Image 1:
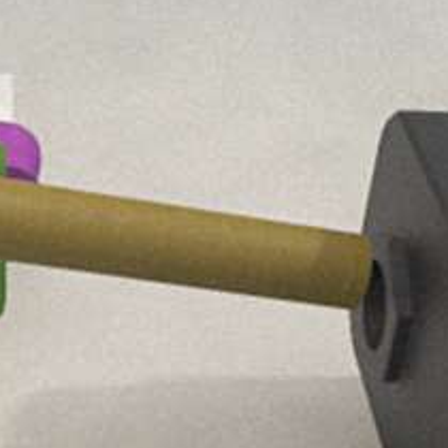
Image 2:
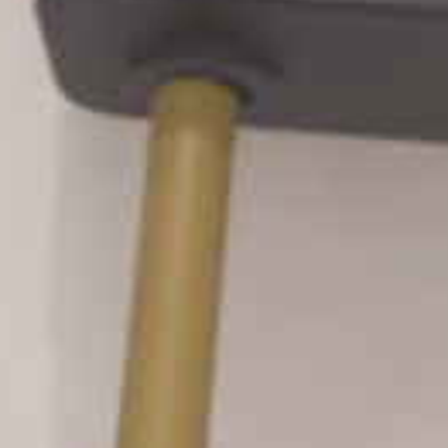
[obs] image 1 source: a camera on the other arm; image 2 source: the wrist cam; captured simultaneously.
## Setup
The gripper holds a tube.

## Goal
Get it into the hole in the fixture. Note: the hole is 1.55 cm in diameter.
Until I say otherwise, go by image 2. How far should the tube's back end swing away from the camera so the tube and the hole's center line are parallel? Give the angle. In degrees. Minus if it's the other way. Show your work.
If it were straight, the tube would be seen about 69° from end-on
It's seen about 61° from end-on
Its back end leans 69 - 61 = 8° closer to the camera, so its tip points farther from the camera
So: 8
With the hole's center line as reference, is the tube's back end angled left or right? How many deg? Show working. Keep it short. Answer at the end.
Tip at (195, 101)
50 mm back along its center line: (164, 422)
If it were straight, that would be at (166, 432)
The difference has a component of 3.1 px left
At about 7.1 px/mm, that's 3.1 / 7.1 = 0.4 mm
Its back end leans asin(0.4 / 50) = 0° that way
So: 0°
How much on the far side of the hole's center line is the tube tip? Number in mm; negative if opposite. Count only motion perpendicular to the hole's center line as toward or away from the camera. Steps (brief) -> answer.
Image 2: tip at (195, 101), hole at (203, 93)
Image 1: tip at (357, 272), hole at (373, 305)
Let g be the gap along the axis, d the offset away from image 2's camera, and s the offset to the right in image 2
s ≈ -1.1 mm
In image 2 it looks 1.3 mm out along the axis: 0.93 g + 0.36 d = 1.3
In image 1 it looks -5.3 mm across the axis (down is positive): 0.77 d + 0.63 s = -5.3
Solving: g = 3.7 mm, d = -6.0 mm
So: -6.0
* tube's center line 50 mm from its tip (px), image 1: (57, 227)
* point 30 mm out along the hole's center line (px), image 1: (196, 301)
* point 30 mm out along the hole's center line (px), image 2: (187, 282)
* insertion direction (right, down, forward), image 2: [0.08, -0.98, 0.17]
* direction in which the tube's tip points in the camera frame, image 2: [0.08, -0.95, 0.31]
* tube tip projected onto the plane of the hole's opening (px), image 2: (197, 78)
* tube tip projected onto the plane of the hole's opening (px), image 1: (378, 272)
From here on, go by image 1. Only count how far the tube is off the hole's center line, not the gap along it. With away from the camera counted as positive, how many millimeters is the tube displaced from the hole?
-2.8 mm
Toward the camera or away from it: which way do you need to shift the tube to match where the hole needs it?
Away
